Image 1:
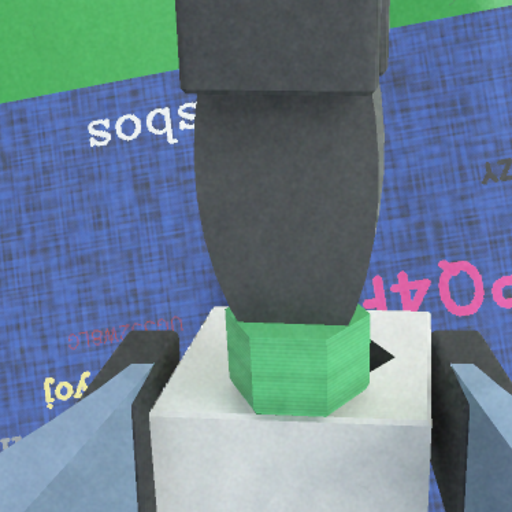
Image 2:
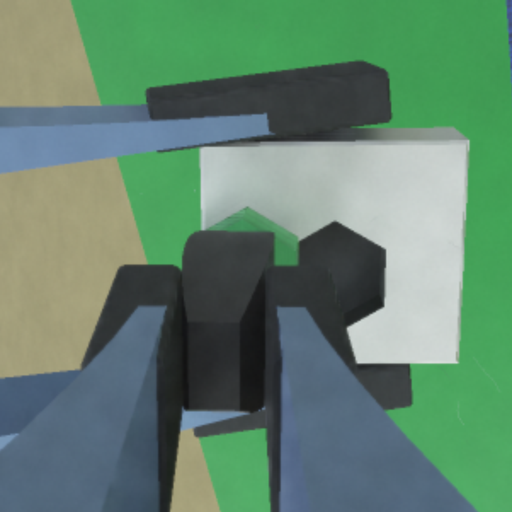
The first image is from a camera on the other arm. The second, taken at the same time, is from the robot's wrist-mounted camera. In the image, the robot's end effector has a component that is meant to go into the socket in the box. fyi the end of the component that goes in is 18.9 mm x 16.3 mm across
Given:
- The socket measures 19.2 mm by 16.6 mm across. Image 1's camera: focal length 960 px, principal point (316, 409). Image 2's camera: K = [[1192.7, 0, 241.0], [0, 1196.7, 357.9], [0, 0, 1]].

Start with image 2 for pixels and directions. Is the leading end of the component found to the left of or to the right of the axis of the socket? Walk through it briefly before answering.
Tip at (247, 263), socket at (334, 278)
Gap along the axis ≈ 1.0 mm
Pushed straight in, it lands at (247, 261)
Its miss has a component of 86.8 px left
Scale that way ≈ 6.17 px/mm
Offset = 86.8 / 6.17 = 14.1 mm
Answer: left

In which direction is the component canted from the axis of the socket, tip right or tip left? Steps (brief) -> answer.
Tip at (247, 263)
50 mm back along its center line: (214, 363)
If it were straight, that would be at (246, 361)
The difference has a component of 31.7 px left
At about 8.24 px/mm, that's 31.7 / 8.24 = 3.8 mm
Its tail end leans asin(3.8 / 50) = 4° that way, so its tip points right
Answer: right

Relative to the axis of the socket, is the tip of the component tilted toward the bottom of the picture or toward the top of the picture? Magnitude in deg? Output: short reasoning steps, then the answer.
Tip at (247, 263)
50 mm back along its center line: (214, 363)
If it were straight, that would be at (246, 361)
The difference has a component of 1.8 px toward the bottom of the picture
At about 7.85 px/mm, that's 1.8 / 7.85 = 0.2 mm
Its tail end leans asin(0.2 / 50) = 0° that way
Answer: 0°

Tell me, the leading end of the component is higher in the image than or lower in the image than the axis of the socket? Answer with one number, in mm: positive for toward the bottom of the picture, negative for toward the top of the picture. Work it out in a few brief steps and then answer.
Tip at (247, 263), socket at (334, 278)
Gap along the axis ≈ 1.0 mm
Pushed straight in, it lands at (247, 261)
Its miss has a component of 16.8 px toward the top of the picture
Scale that way ≈ 6.02 px/mm
Offset = 16.8 / 6.02 = 2.8 mm
Answer: -2.8
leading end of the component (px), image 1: (299, 386)
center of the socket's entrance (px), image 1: (330, 355)
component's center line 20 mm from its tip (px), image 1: (295, 243)
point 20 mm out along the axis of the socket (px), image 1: (329, 220)
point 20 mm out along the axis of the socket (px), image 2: (343, 312)
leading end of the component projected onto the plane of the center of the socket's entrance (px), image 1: (299, 393)

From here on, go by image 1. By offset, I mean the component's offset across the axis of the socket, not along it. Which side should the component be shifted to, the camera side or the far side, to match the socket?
The far side, 13.6 mm.

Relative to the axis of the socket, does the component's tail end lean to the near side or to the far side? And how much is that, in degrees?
4° to the near side

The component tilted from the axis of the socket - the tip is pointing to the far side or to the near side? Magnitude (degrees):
4° to the far side
